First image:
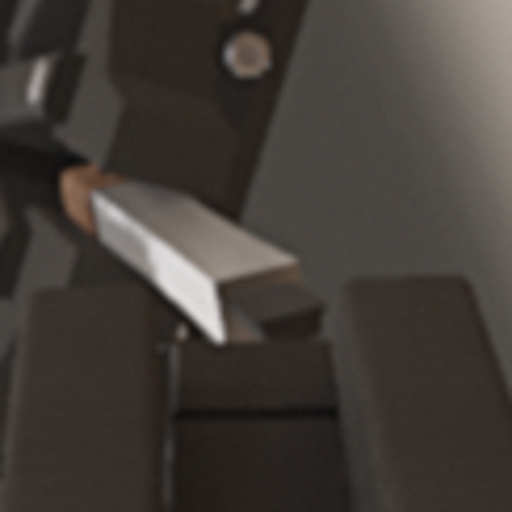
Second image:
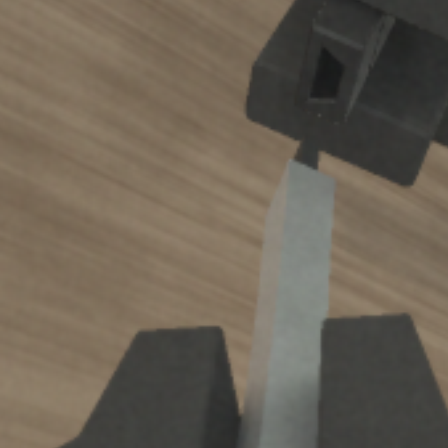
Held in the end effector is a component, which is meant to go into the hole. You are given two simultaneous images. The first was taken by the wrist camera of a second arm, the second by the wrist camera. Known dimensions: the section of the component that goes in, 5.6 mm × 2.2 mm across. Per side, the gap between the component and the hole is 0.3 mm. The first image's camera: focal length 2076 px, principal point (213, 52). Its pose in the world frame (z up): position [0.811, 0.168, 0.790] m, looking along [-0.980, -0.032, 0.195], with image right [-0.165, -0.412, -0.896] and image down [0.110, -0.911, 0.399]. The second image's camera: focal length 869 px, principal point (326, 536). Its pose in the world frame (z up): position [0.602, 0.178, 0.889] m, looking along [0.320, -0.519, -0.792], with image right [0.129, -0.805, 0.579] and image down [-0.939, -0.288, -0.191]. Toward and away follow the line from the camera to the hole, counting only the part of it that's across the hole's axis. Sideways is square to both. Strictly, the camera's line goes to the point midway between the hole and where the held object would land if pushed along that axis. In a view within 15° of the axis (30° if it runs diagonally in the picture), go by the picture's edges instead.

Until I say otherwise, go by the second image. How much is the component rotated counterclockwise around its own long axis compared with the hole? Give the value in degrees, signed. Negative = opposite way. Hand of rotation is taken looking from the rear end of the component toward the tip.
-8
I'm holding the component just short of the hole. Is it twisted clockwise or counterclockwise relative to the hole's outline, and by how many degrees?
Clockwise, 8 degrees.
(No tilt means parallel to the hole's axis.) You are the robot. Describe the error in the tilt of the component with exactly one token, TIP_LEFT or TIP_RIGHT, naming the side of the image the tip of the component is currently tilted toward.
TIP_LEFT
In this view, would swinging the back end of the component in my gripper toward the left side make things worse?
No
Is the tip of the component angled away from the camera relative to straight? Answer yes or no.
yes
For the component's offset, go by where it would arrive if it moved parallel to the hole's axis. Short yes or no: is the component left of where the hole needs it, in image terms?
No
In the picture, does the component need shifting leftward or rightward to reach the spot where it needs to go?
It needs shifting leftward.
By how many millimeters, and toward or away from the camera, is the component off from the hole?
2.6 mm away from the camera.
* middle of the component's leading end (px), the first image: (293, 327)
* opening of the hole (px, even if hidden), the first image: (254, 381)
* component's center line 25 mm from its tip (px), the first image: (204, 262)
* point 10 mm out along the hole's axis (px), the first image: (252, 313)
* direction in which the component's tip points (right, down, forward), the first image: [0.26, 0.09, -0.96]
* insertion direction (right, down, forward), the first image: [-0.01, 0.32, -0.95]
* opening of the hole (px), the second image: (326, 79)
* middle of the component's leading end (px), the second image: (303, 161)
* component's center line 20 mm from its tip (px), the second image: (295, 257)
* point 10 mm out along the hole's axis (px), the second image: (298, 132)
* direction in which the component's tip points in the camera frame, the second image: [0.02, -0.74, 0.67]
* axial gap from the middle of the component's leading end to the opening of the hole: 10.4 mm
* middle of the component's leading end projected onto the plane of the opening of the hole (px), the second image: (331, 106)
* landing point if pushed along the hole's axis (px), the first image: (298, 398)
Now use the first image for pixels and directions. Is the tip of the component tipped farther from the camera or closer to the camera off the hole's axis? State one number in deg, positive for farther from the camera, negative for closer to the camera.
-13
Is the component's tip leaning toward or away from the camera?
It's leaning toward the camera.
